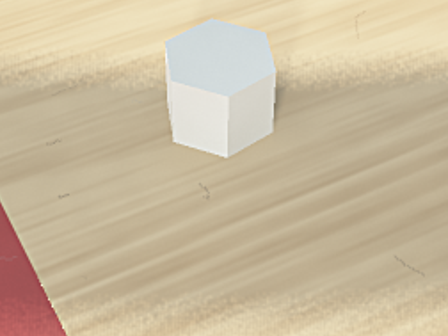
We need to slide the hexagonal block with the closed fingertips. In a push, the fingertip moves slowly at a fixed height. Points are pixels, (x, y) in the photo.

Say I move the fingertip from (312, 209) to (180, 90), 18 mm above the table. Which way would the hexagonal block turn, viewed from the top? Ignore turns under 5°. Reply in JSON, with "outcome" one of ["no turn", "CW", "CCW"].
{"outcome": "CW"}
